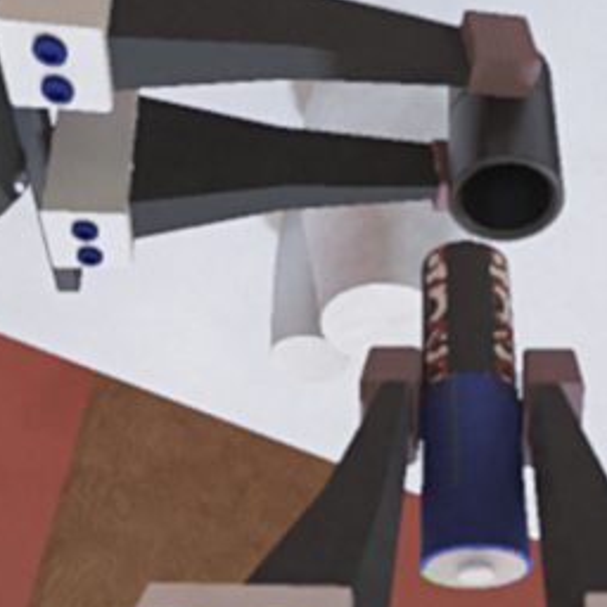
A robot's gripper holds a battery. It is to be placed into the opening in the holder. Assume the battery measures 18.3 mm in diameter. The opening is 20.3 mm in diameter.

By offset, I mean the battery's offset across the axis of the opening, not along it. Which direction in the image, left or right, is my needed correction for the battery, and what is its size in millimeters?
Right, 9.1 mm

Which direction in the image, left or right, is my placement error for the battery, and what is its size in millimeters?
Left, 9.1 mm
